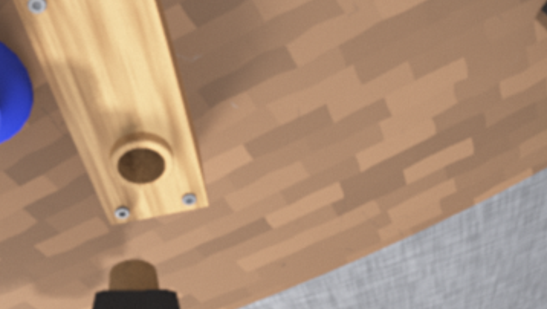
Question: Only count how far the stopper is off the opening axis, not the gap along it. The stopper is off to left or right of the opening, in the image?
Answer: Left

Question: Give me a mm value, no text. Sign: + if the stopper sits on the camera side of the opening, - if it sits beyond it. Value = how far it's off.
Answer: -6.6

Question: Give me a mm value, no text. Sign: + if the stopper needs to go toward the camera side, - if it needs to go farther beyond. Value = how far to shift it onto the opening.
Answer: 6.6

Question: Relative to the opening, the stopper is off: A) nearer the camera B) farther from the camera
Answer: B
